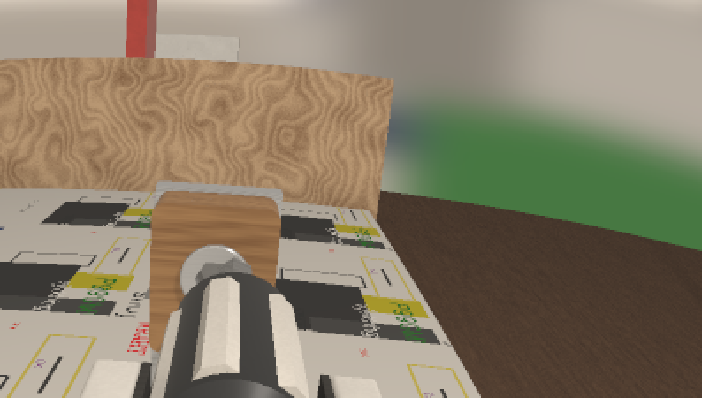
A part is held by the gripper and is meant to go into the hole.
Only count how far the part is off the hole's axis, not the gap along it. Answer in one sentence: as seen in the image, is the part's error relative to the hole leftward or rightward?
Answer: Its error is rightward.
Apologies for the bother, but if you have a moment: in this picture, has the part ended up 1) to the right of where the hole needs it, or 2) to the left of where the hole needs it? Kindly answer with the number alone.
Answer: 1
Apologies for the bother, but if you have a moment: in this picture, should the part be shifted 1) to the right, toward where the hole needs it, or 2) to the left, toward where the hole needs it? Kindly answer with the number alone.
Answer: 2
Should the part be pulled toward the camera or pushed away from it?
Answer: pushed
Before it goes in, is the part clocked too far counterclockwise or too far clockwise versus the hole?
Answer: clockwise
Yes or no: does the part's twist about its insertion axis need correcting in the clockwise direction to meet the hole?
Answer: No
